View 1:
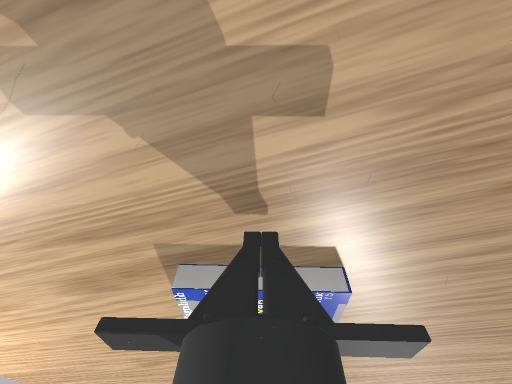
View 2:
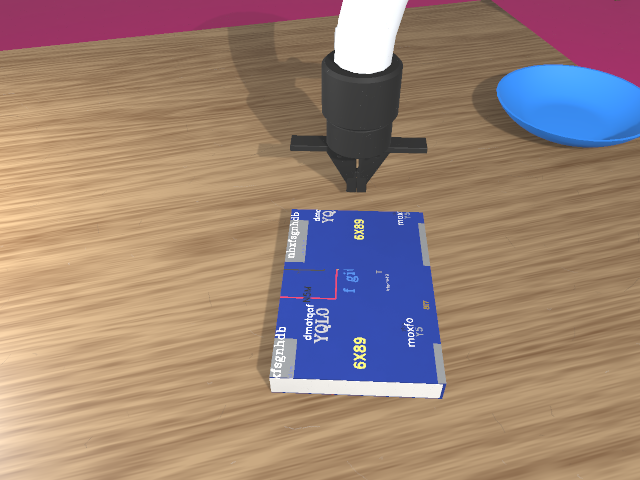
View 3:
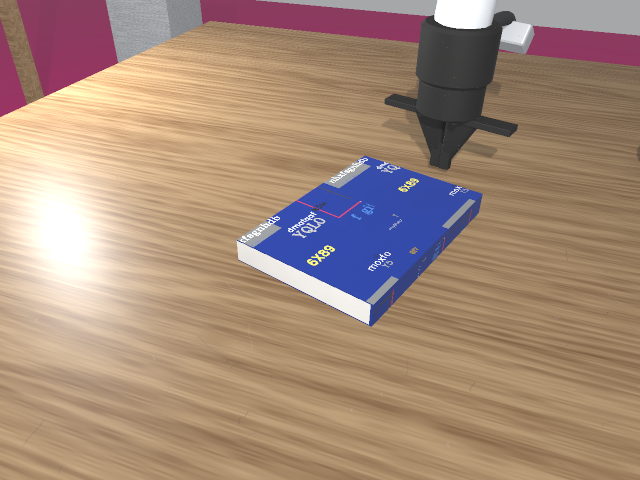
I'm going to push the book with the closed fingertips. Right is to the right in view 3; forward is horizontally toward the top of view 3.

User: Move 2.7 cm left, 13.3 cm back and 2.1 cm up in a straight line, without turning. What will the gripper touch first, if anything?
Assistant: The book
